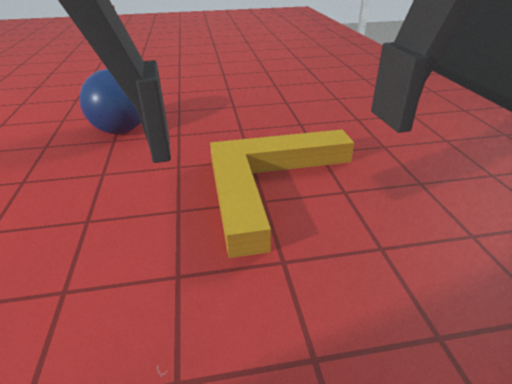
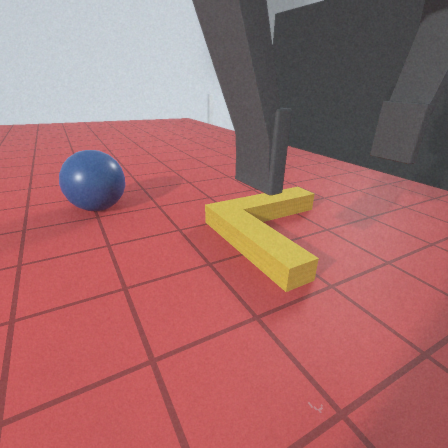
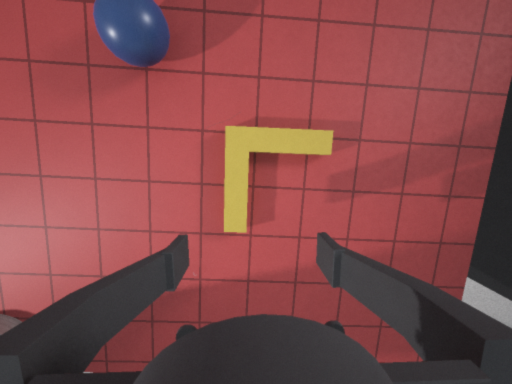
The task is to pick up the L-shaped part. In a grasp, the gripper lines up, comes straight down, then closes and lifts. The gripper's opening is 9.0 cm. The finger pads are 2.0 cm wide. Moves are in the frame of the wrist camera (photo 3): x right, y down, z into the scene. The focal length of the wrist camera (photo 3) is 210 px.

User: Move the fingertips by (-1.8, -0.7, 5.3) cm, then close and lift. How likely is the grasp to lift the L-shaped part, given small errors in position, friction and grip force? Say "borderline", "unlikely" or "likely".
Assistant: likely
